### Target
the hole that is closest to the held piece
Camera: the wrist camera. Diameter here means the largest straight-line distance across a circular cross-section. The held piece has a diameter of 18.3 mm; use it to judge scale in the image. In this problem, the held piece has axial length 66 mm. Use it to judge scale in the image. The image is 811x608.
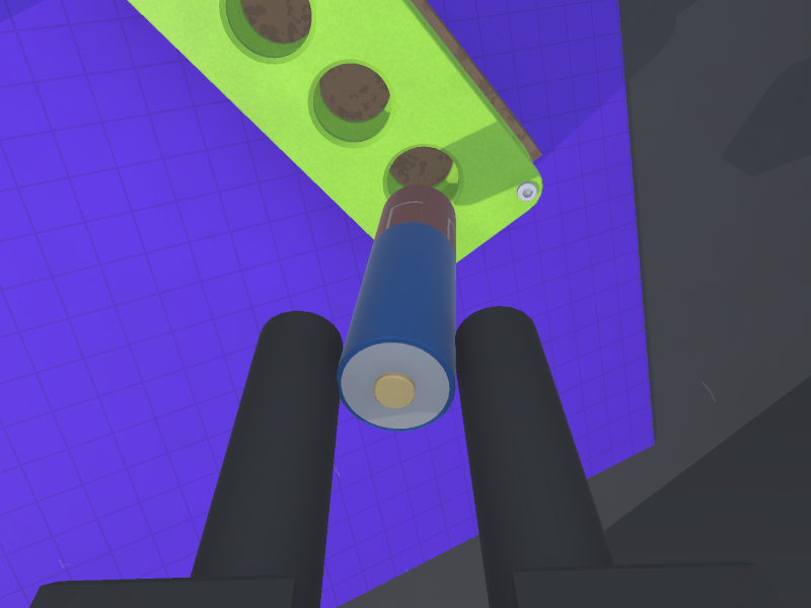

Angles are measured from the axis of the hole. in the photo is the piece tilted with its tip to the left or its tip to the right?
right
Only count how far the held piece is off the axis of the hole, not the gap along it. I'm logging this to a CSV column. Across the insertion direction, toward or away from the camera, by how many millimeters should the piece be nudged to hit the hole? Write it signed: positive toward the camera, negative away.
1
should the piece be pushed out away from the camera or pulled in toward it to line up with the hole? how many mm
pulled in toward the camera, 1 mm
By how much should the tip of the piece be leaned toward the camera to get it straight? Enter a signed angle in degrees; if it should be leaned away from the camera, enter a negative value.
4°
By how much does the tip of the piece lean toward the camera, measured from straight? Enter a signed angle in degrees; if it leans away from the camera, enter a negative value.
-4°
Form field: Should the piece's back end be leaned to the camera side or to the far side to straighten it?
The back end should be leaned 4° to the far side.
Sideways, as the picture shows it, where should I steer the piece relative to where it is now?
Further right
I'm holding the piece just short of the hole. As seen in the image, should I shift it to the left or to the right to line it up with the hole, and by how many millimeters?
To the right, 2 mm
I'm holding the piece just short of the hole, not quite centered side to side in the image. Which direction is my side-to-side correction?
Rightward.
